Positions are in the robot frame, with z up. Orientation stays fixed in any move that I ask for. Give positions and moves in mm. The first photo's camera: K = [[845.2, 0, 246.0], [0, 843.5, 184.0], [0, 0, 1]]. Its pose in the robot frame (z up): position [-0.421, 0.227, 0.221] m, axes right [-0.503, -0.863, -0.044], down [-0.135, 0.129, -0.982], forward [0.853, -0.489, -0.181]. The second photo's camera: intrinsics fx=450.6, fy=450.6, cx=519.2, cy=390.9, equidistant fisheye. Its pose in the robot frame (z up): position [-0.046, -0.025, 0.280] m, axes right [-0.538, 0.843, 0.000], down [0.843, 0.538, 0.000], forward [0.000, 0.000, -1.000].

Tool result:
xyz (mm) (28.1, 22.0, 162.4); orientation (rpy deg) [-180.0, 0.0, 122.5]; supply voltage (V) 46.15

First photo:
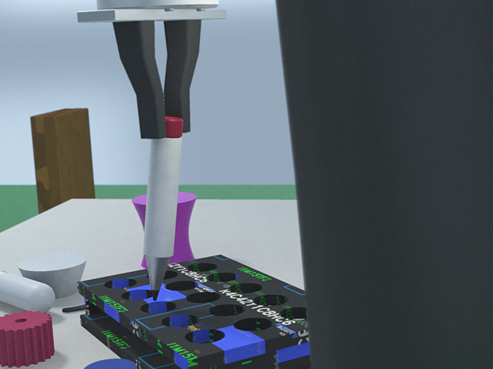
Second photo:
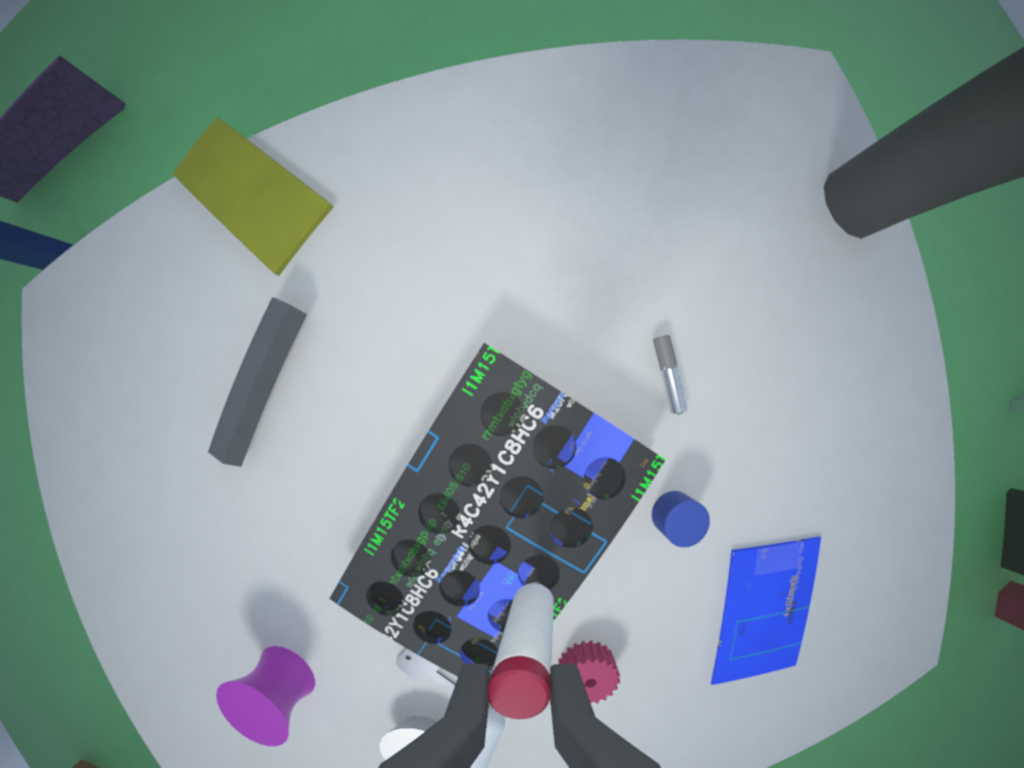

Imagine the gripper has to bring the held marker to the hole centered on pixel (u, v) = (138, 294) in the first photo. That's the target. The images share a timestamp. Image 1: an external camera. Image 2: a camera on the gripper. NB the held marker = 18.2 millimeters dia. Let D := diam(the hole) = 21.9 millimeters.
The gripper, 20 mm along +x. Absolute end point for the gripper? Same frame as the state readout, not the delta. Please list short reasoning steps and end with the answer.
Now at (28.1, 22.0, 162.4)
Move by (20.0, 0.0, 0.0)
x: 28.1 + 20.0 = 48.1
y: 22.0 + 0.0 = 22.0
z: 162.4 + 0.0 = 162.4
=> (48.1, 22.0, 162.4)
